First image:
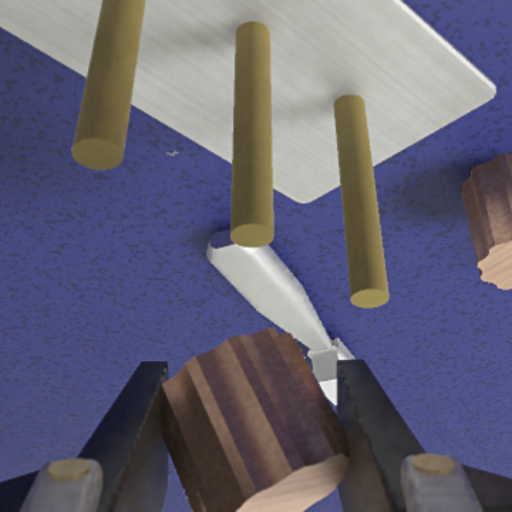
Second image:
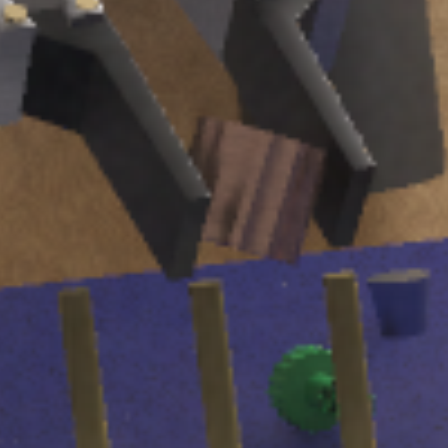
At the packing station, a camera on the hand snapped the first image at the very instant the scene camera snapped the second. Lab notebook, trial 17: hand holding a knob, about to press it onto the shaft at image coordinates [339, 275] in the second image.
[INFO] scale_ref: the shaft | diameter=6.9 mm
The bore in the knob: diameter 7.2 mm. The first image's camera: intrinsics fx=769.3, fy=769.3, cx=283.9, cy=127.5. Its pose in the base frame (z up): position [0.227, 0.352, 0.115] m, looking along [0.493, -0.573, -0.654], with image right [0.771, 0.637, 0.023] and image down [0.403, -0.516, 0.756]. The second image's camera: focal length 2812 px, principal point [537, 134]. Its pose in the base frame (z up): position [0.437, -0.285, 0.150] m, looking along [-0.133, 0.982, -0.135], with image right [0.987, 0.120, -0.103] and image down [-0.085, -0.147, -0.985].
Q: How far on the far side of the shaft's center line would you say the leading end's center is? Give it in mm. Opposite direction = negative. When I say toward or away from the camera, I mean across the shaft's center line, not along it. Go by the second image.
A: -16
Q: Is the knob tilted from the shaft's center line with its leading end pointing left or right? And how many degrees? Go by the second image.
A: left, 23°
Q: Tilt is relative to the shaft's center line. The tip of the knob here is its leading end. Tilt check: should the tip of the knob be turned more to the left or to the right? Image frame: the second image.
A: right
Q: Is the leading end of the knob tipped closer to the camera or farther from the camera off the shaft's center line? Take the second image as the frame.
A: closer
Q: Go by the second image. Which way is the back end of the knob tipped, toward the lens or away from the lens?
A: Away from the lens
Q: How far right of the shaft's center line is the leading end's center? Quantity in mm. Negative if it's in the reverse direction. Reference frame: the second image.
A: -21
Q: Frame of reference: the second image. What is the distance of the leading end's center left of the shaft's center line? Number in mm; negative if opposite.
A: 21
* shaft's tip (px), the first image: [369, 298]
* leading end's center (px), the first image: [225, 375]
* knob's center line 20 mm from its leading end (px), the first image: [277, 484]
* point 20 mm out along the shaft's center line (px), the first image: [381, 410]
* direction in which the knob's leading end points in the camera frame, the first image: [-0.46, -0.68, 0.57]
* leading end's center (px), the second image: [231, 246]
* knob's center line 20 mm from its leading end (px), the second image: [260, 149]
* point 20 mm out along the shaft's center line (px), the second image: [328, 178]
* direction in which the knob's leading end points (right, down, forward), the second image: [-0.28, 0.96, -0.09]
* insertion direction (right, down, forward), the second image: [0.10, 0.99, 0.14]
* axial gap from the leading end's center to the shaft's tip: 11 mm
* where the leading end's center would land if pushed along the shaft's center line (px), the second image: [238, 302]
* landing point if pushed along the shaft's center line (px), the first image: [226, 315]
